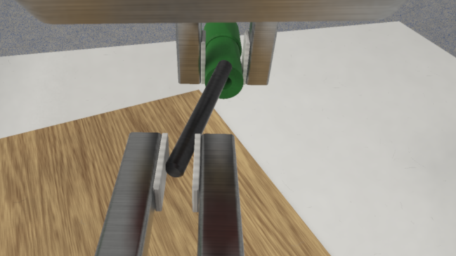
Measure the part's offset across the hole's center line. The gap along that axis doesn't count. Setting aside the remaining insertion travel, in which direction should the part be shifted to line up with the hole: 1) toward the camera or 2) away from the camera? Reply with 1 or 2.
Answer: 2

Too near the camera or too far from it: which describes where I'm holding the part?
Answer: Too near the camera.

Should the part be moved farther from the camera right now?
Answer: Yes

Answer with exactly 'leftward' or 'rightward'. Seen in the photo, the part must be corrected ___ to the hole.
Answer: leftward

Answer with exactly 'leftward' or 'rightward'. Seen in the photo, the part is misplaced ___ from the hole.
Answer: rightward

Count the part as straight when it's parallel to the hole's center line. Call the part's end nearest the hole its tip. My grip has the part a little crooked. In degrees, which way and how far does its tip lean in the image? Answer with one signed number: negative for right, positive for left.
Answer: -17.2°

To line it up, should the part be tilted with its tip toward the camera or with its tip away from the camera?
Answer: Tilt it 3.6° with its tip away from the camera.
